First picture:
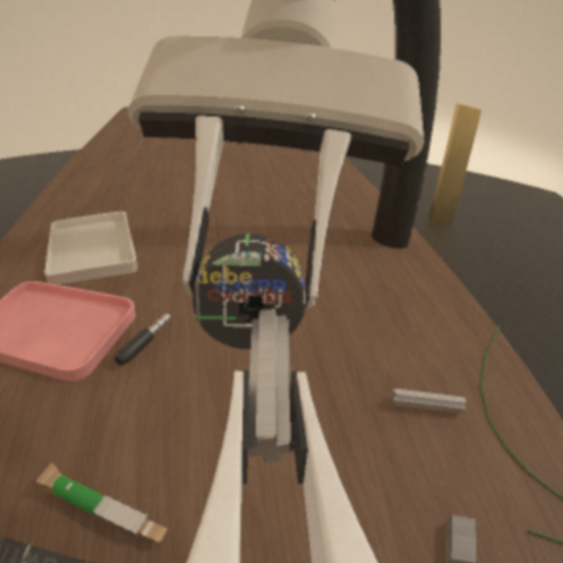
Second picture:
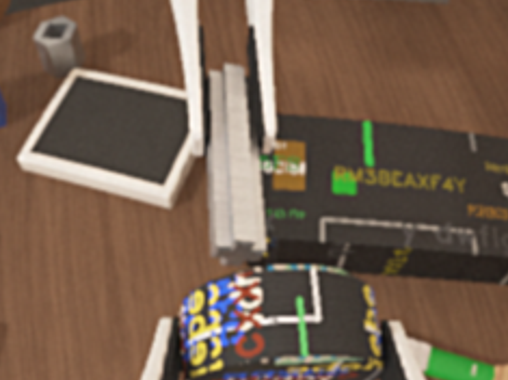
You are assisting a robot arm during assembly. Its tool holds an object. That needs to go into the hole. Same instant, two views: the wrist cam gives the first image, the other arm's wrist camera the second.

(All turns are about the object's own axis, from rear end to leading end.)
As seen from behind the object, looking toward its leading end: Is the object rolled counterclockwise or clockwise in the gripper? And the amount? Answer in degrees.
13.2 degrees counterclockwise
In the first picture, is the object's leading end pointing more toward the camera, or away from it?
away
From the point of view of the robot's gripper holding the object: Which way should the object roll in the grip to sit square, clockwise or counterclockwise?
clockwise
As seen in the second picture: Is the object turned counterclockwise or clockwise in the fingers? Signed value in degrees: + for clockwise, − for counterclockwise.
13.2
